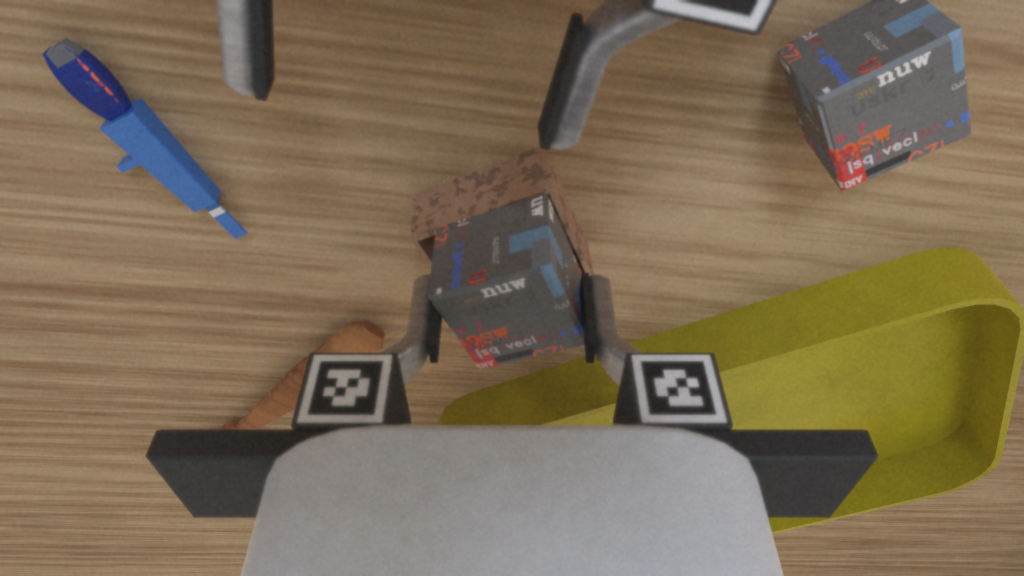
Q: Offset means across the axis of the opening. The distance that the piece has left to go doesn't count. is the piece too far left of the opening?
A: no
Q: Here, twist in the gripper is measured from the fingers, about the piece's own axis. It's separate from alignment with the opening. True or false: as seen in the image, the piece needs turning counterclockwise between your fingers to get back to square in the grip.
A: False
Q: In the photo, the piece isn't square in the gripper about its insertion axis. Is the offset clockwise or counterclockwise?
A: Counterclockwise
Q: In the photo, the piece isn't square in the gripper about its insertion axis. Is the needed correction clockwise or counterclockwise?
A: Clockwise
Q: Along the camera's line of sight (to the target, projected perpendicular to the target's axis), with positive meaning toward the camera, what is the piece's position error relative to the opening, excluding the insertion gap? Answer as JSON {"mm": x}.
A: {"mm": 6.6}
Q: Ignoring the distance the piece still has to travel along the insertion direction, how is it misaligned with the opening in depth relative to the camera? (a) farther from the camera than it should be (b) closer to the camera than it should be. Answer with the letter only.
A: b
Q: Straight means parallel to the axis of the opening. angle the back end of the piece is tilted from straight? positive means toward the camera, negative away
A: -2°
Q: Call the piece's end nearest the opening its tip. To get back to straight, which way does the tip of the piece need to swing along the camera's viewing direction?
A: Away from the camera
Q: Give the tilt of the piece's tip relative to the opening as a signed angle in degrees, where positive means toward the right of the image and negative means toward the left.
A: +4°
